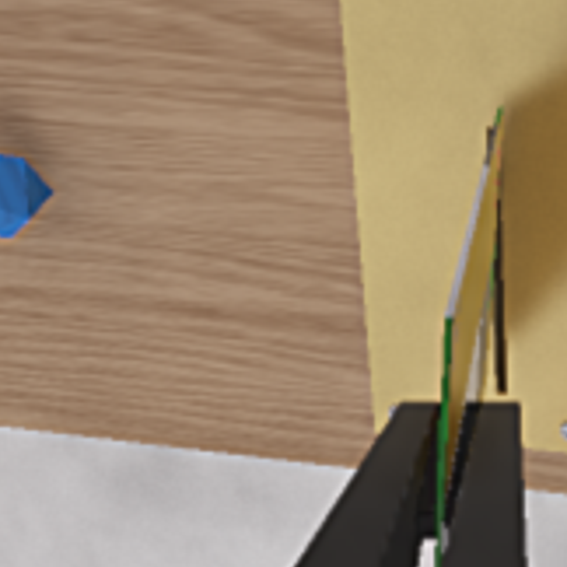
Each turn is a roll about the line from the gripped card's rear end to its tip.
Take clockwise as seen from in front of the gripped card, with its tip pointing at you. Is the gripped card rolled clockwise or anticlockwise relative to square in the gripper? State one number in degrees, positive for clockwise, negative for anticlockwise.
-4.7
